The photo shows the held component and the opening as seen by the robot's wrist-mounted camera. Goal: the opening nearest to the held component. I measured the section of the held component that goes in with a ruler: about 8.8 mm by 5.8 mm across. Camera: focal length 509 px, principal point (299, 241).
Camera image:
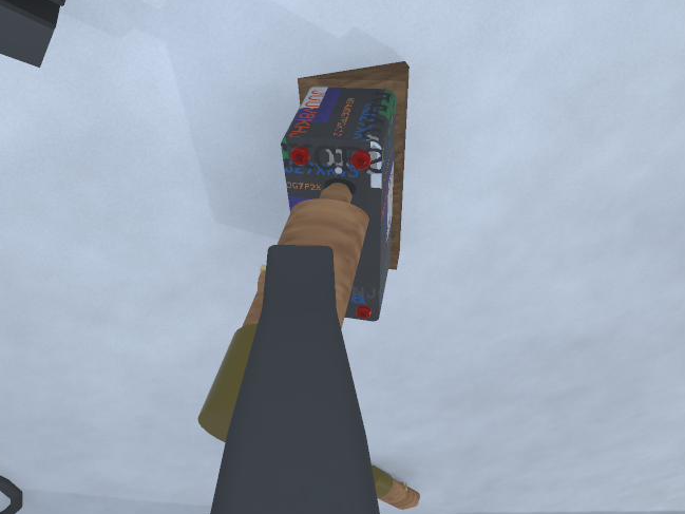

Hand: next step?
It's lined up and straight, so push it straight in.
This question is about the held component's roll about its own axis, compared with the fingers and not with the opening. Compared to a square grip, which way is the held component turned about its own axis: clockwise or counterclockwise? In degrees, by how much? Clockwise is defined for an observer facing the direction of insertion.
counterclockwise, 6 degrees
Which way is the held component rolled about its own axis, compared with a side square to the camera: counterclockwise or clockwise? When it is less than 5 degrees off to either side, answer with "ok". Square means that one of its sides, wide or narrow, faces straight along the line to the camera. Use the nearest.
counterclockwise
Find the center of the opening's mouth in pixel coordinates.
(339, 188)
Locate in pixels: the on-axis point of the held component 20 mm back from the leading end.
(323, 234)
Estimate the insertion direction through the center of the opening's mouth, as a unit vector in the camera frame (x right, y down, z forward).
[0.26, -0.67, 0.70]
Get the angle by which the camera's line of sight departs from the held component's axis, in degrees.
39 degrees
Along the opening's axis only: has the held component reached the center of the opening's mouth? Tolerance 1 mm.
yes
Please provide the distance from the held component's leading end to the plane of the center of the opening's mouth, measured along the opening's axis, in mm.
0.2 mm
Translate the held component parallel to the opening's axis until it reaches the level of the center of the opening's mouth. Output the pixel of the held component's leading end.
(339, 187)
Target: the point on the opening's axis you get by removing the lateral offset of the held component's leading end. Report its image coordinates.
(339, 188)
